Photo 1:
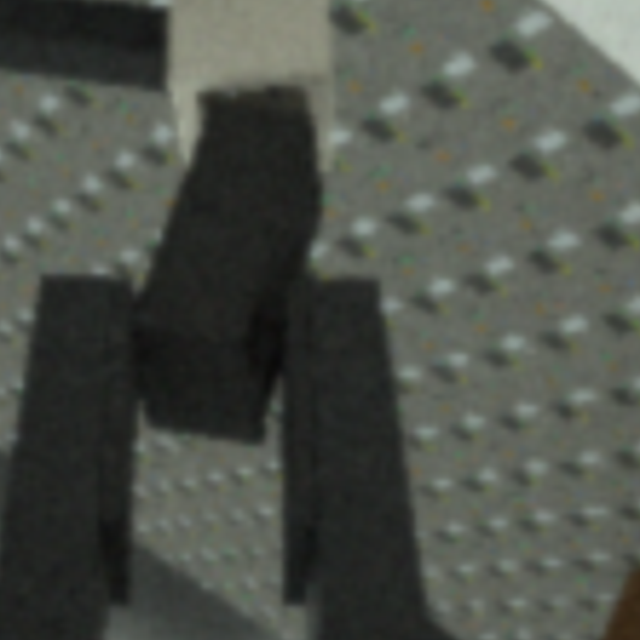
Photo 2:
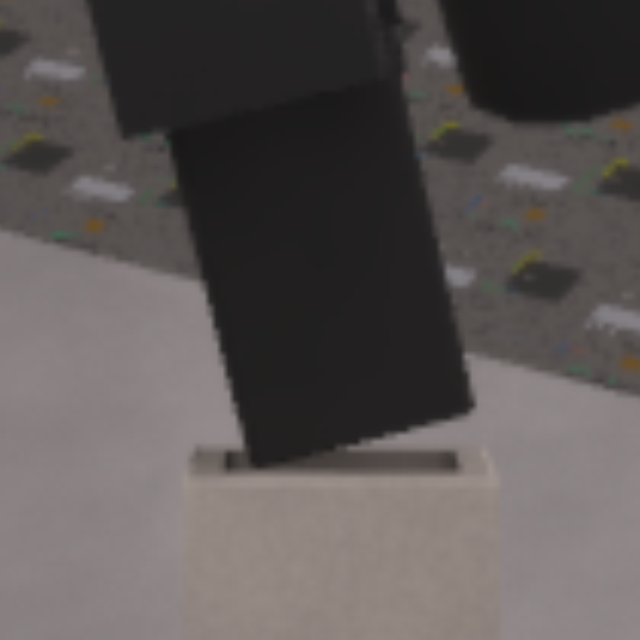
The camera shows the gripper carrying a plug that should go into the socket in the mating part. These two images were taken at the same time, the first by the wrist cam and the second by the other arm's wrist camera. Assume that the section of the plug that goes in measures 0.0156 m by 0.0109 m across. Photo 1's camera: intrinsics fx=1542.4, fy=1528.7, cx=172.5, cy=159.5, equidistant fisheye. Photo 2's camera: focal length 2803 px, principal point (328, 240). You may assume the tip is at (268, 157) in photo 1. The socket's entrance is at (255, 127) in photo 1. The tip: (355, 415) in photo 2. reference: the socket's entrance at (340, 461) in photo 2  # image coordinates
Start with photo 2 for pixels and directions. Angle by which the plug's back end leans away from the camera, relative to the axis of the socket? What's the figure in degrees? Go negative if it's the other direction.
-14.7
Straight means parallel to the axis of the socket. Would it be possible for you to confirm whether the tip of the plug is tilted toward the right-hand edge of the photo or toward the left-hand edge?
It is tilted toward the right-hand edge.
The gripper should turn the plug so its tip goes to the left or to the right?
So the tip goes to the left.
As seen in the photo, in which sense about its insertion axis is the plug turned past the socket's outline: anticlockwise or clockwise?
anticlockwise
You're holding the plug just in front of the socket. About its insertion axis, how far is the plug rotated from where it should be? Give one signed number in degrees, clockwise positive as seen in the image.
-5.0°
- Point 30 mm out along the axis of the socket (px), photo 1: (260, 401)
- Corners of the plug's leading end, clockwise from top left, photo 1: (207, 98), (314, 109), (325, 212), (226, 200)
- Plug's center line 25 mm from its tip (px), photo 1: (204, 352)
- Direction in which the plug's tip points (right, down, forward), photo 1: [0.27, -0.73, 0.63]
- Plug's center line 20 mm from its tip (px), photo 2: (288, 140)
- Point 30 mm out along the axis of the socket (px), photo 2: (340, 18)
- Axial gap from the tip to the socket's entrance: 3 mm
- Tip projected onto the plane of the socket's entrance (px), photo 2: (355, 458)
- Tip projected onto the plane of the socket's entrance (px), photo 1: (267, 132)
